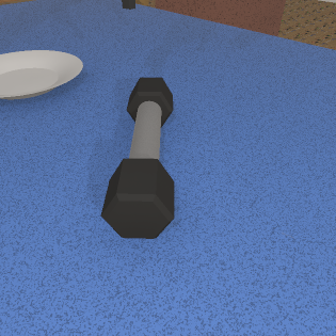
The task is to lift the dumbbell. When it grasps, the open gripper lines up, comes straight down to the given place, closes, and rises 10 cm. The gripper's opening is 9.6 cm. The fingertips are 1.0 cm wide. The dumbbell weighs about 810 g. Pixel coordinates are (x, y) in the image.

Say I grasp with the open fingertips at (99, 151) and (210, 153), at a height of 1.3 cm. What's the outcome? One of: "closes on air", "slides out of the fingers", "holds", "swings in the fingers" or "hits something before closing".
holds
